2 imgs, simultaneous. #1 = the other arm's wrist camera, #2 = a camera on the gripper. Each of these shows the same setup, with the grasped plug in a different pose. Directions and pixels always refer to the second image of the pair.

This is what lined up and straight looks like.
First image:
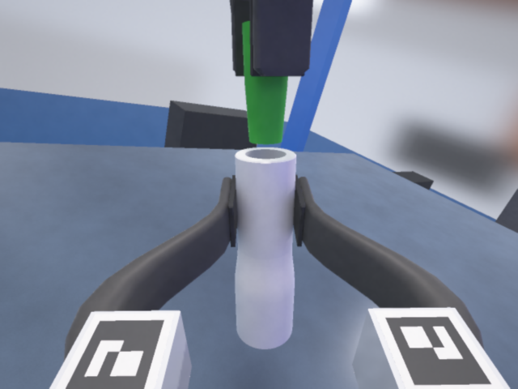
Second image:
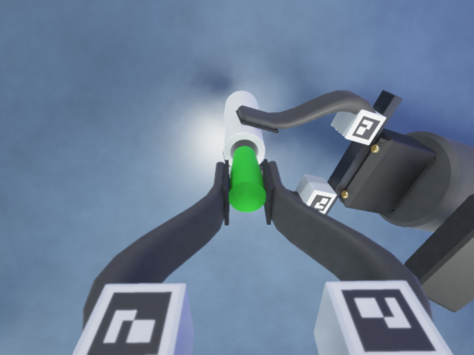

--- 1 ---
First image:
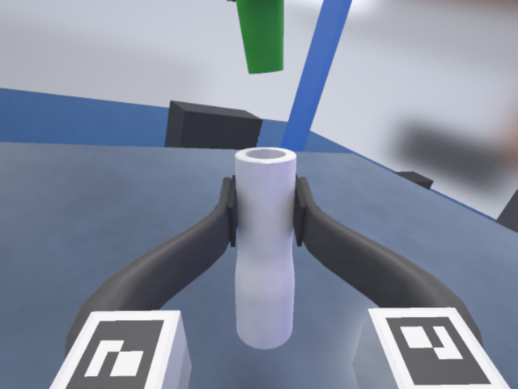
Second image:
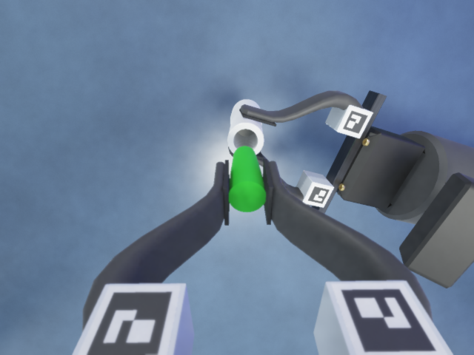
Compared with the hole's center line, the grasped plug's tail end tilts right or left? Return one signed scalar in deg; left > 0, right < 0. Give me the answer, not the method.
-3
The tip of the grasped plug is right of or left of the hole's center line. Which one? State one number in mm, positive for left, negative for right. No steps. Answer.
0.3
